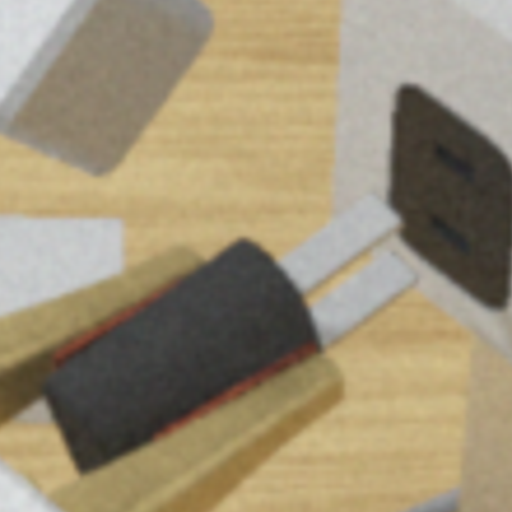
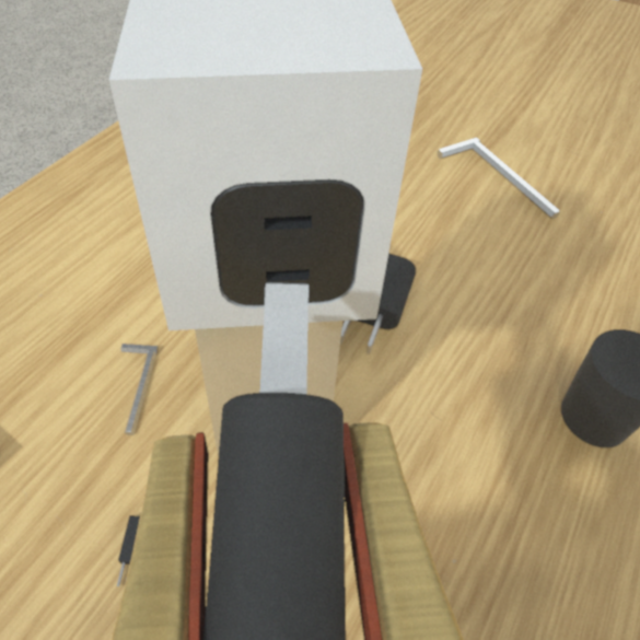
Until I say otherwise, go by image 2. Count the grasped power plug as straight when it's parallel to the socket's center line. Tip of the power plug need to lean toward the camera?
No

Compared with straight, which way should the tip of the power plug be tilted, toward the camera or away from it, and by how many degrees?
Away from the camera, 16.2°

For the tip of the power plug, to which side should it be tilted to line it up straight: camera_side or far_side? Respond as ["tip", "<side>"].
["tip", "far_side"]

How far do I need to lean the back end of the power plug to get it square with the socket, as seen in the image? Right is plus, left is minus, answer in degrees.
6.9°

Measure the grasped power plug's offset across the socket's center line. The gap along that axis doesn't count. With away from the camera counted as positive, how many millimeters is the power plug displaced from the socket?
2.0 mm

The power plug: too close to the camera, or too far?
Too far

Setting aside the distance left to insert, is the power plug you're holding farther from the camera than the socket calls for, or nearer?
Farther

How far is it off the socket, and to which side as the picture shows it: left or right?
1.0 mm to the left

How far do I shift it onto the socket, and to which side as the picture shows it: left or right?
1.0 mm to the right
